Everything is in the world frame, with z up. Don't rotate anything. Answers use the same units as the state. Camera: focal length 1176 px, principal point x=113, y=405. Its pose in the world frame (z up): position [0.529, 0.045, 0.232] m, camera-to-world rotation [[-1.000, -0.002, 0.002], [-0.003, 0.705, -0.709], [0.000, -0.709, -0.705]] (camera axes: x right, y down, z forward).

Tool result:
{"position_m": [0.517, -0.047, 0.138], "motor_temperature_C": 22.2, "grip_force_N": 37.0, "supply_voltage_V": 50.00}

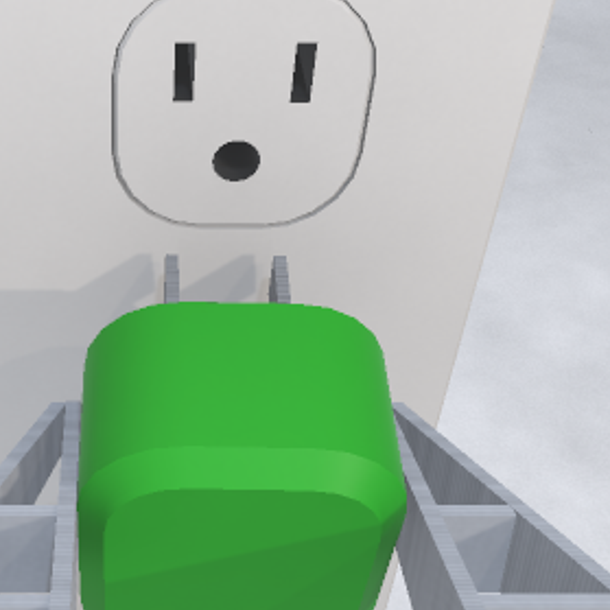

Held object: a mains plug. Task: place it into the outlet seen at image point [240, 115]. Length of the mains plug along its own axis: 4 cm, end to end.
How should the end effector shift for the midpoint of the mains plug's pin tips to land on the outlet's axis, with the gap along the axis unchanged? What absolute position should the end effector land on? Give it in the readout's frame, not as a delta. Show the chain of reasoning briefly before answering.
Now at [0.517, -0.047, 0.138]
Move by [-0.001, 0.000, 0.025]
x: 0.517 - 0.001 = 0.516
y: -0.047 + 0.000 = -0.047
z: 0.138 + 0.025 = 0.163
So: [0.516, -0.047, 0.163]

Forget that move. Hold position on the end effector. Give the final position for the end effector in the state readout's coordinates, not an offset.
[0.517, -0.047, 0.138]

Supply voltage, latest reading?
50.00 V
